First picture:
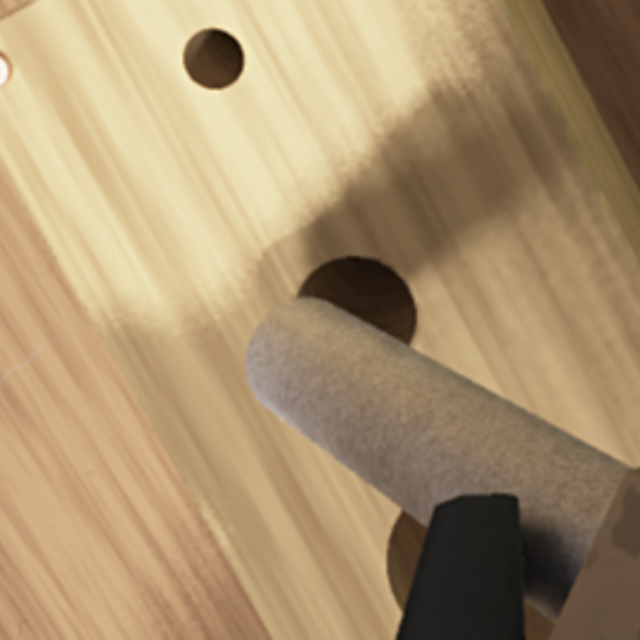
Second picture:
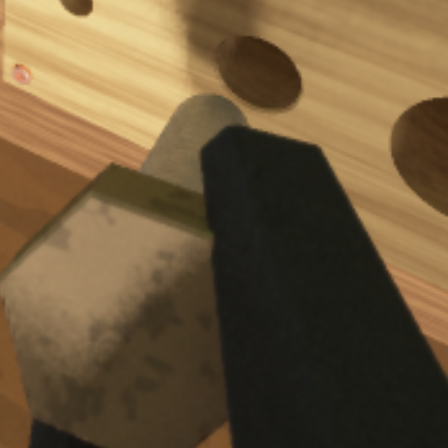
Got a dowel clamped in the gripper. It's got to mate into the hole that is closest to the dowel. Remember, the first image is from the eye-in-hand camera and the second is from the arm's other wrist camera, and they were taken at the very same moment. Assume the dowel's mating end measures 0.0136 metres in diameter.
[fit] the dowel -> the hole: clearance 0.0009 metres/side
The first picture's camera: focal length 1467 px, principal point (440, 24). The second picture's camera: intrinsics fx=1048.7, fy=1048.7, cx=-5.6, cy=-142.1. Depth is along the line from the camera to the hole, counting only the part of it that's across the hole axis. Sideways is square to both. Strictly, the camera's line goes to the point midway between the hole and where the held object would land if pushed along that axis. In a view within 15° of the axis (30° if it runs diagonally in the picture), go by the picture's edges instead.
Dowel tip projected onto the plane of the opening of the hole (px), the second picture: (238, 88)
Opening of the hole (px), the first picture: (354, 317)
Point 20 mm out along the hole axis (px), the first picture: (332, 382)
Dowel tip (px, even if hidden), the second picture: (210, 131)
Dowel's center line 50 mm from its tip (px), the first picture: (534, 505)
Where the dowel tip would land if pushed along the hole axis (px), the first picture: (310, 314)
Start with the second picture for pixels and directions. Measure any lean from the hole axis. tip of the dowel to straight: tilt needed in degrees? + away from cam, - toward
-34°
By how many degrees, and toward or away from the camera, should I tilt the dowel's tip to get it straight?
34 degrees, toward the camera.
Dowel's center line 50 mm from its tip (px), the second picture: (171, 224)
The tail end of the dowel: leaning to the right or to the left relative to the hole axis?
Right
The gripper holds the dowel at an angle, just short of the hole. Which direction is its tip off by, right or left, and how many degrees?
Left, 3 degrees
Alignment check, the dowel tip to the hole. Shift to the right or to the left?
Right
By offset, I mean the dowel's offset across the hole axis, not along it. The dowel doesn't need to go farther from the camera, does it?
No, it doesn't.
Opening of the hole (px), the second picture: (256, 75)
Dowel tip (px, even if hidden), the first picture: (294, 352)
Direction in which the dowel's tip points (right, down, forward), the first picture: [-0.50, -0.07, 0.86]
